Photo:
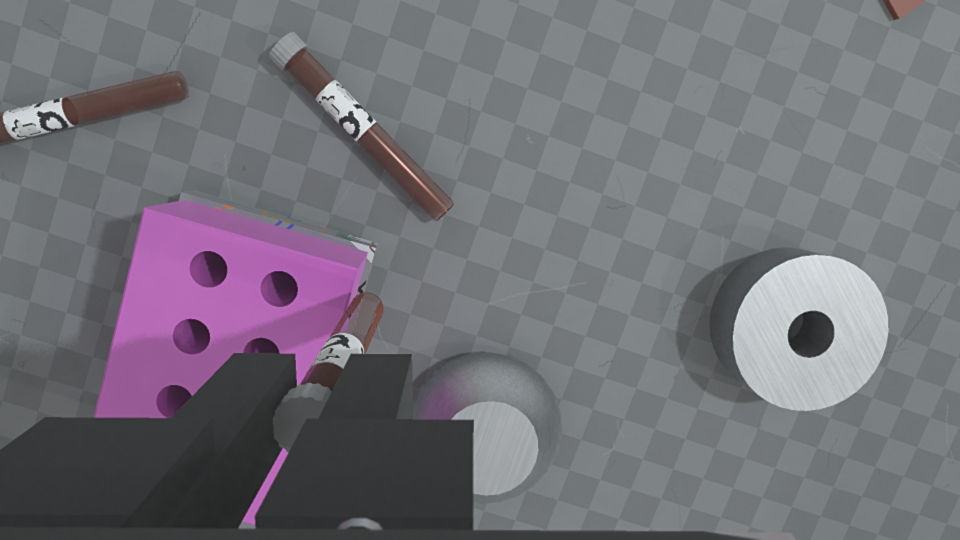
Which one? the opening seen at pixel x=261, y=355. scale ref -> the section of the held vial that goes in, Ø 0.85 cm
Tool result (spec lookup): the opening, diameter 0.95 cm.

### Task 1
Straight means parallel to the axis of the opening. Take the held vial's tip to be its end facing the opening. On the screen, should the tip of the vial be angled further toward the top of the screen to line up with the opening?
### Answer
No
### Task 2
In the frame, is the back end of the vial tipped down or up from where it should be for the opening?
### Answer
down
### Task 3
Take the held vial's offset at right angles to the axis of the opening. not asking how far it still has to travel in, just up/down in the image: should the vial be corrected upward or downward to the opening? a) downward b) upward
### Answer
a
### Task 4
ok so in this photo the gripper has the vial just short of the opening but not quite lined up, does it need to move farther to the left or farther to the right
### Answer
farther to the left
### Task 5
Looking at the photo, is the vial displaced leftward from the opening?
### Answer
No
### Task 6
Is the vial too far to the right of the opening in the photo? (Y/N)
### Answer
Y
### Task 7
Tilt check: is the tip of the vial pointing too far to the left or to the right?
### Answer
right
